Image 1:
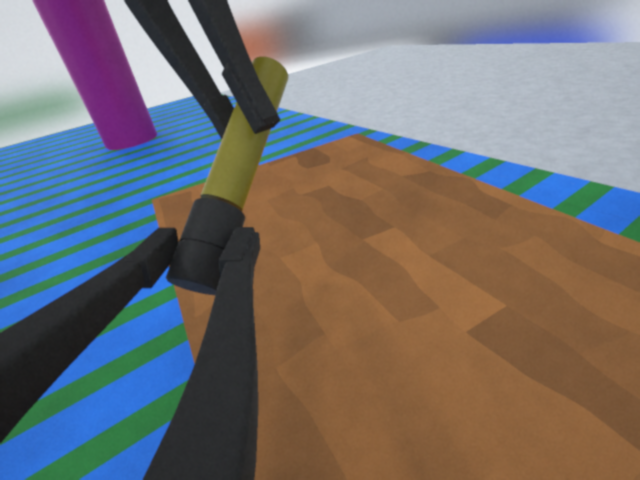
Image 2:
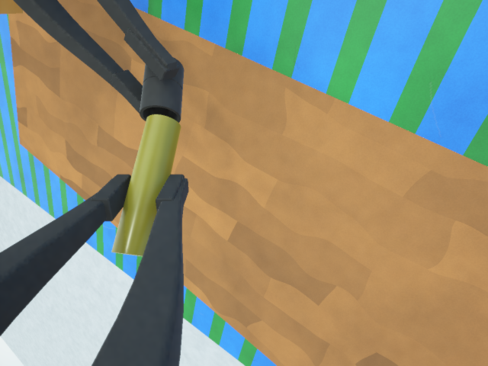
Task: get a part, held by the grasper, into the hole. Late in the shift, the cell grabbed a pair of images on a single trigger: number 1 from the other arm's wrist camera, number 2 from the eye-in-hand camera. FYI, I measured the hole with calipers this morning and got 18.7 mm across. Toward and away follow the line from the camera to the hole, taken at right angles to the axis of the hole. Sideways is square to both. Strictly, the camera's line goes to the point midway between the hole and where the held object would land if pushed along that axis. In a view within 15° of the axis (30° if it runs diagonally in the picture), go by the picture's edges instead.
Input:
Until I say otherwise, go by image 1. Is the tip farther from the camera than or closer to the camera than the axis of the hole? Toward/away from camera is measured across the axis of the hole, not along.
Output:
farther

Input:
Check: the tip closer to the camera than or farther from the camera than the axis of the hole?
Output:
farther

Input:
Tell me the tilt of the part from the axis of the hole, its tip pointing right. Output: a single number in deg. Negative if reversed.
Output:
-1

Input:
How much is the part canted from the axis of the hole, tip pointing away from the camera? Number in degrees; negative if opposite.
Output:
+7
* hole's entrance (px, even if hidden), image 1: [219, 211]
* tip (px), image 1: [221, 203]
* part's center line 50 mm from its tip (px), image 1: [257, 106]
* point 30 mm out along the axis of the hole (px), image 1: [239, 152]
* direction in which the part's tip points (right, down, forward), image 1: [-0.26, 0.93, -0.25]
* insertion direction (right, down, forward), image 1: [-0.20, 0.91, -0.37]
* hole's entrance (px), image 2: [160, 116]
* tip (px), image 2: [164, 123]
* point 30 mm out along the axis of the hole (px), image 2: [155, 167]
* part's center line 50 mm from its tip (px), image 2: [142, 213]
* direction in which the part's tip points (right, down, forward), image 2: [0.12, -0.94, 0.31]
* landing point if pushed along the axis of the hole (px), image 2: [164, 116]
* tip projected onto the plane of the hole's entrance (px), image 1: [218, 212]
